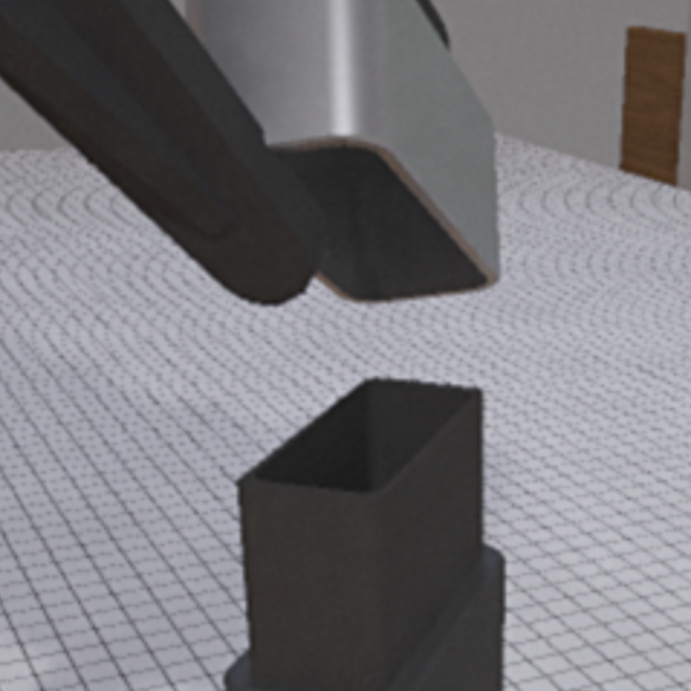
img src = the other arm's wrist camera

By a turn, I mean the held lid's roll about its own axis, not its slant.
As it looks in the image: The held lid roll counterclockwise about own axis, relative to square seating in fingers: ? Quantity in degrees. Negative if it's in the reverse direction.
-14.6
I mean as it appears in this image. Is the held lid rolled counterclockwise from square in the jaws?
No
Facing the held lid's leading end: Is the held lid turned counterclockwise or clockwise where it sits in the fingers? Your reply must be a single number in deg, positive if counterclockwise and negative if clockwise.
-14.6
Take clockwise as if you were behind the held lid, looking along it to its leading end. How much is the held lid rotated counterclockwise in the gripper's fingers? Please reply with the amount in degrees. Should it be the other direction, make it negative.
14.6
